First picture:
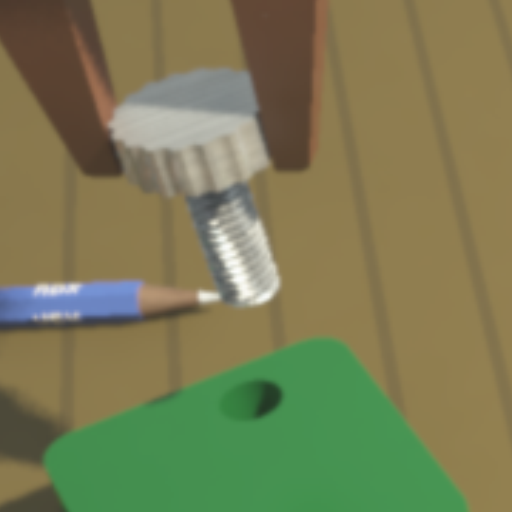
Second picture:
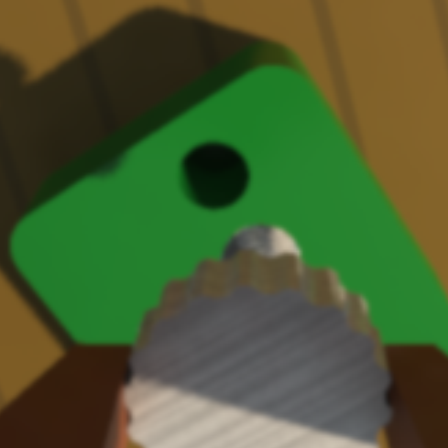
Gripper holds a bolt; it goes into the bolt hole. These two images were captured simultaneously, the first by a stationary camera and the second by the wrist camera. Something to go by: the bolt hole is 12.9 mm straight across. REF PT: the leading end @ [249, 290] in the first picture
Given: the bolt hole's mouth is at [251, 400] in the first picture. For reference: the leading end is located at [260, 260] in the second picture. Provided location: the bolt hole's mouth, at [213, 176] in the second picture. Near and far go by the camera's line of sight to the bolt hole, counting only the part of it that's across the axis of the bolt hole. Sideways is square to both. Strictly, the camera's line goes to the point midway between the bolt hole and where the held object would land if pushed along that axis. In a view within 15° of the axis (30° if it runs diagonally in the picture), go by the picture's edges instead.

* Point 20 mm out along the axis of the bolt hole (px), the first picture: [227, 323]
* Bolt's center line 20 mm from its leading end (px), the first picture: [221, 204]
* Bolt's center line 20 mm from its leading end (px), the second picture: [259, 320]
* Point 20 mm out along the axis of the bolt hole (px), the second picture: [211, 216]
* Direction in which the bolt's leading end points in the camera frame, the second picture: [0.04, -0.25, 0.97]
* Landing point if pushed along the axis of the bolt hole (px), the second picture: [255, 191]
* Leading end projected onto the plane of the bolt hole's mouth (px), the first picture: [284, 408]

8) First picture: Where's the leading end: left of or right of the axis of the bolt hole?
Right

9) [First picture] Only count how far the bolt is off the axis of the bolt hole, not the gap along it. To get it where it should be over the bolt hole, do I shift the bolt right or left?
left

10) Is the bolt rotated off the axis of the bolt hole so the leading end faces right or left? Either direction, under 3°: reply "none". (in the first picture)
none

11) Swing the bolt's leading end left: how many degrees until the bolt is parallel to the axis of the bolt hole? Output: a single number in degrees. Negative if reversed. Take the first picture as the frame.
2

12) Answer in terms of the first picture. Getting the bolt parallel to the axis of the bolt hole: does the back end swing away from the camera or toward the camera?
Toward

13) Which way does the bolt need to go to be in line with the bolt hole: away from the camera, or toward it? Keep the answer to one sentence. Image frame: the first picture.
It needs to go away from the camera.

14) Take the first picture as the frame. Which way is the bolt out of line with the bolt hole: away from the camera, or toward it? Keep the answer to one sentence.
It is out of line toward the camera.
